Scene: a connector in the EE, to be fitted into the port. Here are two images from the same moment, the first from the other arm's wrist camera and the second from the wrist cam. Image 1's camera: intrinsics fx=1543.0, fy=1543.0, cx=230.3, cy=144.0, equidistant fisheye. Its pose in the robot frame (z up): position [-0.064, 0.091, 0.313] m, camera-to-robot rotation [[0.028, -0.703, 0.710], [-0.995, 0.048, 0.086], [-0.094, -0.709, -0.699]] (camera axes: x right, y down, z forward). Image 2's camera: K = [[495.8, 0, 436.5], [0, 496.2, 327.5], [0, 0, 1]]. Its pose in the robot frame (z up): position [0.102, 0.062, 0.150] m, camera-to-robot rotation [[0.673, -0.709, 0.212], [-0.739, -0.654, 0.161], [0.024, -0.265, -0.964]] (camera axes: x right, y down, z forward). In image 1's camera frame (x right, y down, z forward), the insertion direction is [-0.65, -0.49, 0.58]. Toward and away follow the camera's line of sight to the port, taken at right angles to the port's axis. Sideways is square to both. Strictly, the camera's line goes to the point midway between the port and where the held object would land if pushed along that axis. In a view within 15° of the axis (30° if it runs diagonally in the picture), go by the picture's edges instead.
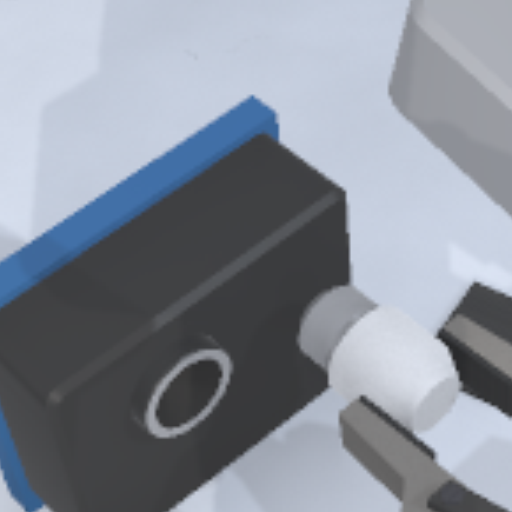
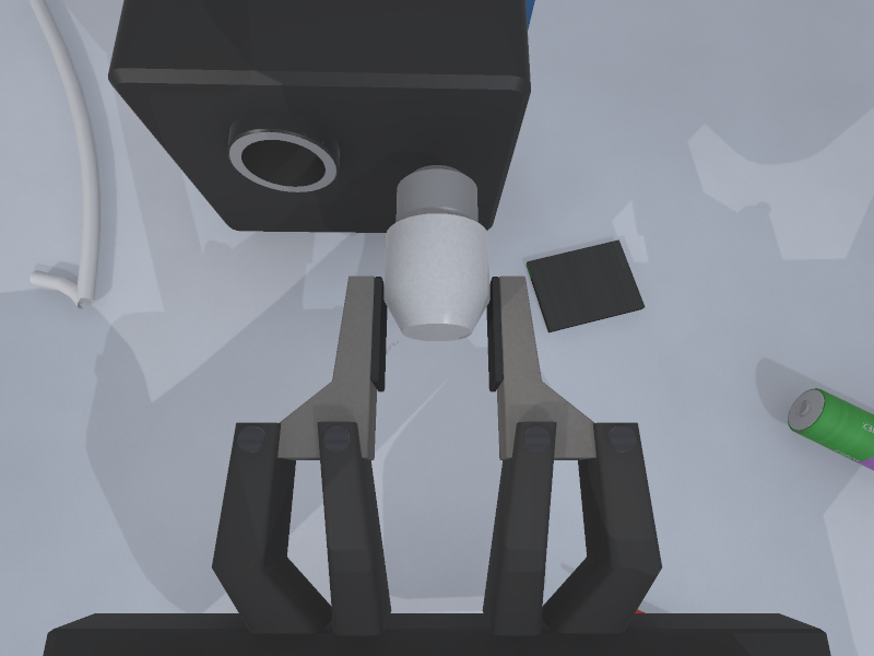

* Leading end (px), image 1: (320, 313)
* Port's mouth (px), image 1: (189, 393)
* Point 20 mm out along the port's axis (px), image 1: (251, 449)
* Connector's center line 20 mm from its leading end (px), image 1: (385, 364)
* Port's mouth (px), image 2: (284, 164)
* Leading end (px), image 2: (437, 181)
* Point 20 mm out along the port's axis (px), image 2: (276, 246)
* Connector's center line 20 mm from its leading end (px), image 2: (437, 264)
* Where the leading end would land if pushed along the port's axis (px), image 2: (437, 166)
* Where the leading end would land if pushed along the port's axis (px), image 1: (309, 303)
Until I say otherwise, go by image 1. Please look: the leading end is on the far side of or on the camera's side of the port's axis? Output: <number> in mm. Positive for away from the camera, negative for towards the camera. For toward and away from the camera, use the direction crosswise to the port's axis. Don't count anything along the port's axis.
14
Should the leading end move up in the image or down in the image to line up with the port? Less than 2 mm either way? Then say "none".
Down
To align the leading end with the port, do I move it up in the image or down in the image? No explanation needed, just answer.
Down
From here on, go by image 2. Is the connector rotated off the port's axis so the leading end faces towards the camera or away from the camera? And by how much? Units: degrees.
0.0 degrees
